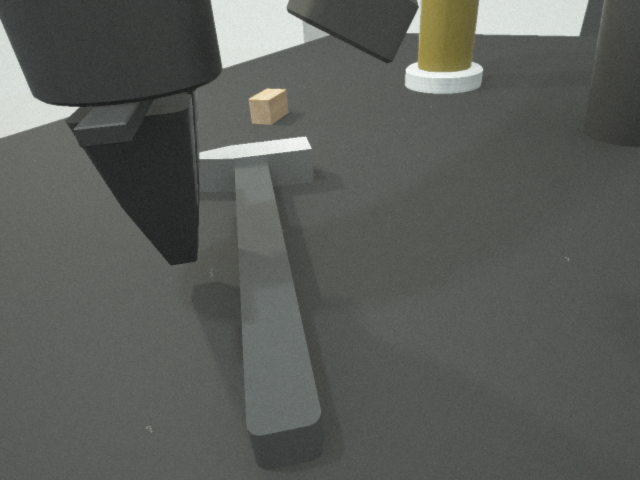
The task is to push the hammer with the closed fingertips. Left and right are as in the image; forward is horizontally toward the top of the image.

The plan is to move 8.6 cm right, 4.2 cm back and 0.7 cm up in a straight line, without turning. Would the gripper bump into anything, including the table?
Yes.
